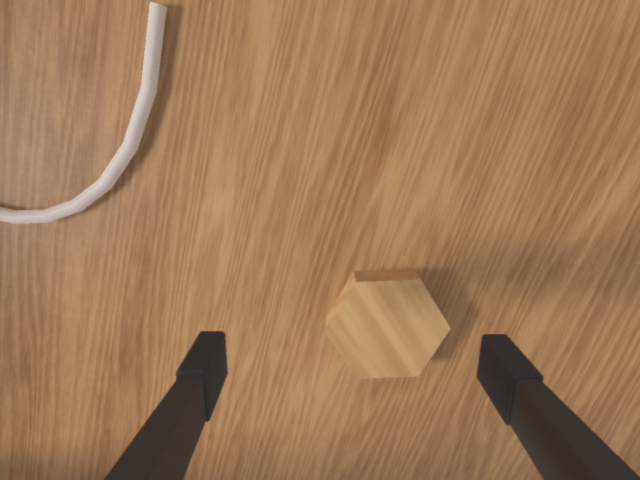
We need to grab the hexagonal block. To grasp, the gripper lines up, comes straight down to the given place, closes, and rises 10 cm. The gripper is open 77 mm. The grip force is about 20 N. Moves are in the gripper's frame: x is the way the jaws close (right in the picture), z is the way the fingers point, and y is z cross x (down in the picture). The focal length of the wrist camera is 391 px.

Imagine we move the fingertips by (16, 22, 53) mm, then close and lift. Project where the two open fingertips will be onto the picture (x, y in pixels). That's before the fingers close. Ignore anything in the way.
(293, 329) and (463, 331)

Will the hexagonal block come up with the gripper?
Yes
